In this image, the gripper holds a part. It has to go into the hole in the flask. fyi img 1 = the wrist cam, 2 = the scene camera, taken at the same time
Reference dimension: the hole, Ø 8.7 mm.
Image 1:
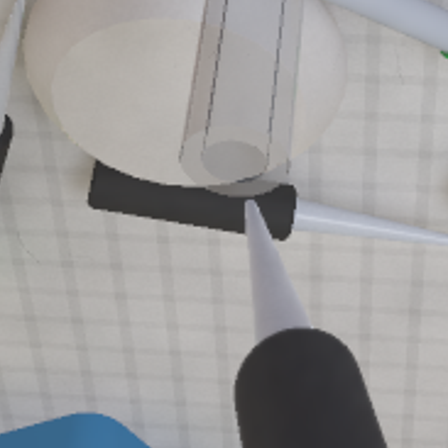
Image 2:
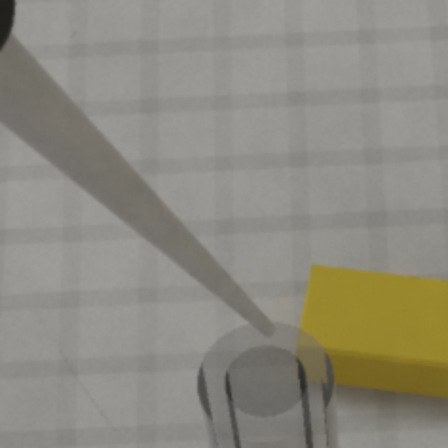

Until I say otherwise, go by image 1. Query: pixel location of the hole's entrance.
(234, 161)
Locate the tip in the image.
(250, 205)
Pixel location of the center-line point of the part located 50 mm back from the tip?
(302, 407)
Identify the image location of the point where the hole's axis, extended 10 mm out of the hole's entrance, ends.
(226, 227)
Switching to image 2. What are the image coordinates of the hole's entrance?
(265, 380)
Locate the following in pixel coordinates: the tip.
(270, 331)
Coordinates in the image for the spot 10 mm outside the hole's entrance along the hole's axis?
(259, 332)
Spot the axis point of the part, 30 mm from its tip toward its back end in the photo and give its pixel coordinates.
(83, 154)
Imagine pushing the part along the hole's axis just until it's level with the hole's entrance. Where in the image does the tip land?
(274, 359)
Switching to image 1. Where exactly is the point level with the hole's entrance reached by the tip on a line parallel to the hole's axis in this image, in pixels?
(254, 167)
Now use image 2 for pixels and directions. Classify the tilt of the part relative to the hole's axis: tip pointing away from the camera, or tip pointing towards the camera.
Towards
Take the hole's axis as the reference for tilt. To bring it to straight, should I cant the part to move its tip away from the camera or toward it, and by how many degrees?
Tip away from the camera, 16°
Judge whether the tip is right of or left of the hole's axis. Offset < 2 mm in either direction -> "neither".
neither
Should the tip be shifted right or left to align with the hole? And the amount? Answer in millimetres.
Left, 1 mm
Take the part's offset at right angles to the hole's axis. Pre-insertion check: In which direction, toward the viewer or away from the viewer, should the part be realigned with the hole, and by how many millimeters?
Toward the viewer, 2 mm
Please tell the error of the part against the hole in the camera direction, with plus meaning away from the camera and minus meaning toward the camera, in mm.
+2 mm
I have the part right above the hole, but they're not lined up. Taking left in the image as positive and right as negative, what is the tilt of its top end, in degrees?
31°
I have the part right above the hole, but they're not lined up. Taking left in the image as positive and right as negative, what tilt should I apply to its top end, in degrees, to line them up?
-31°
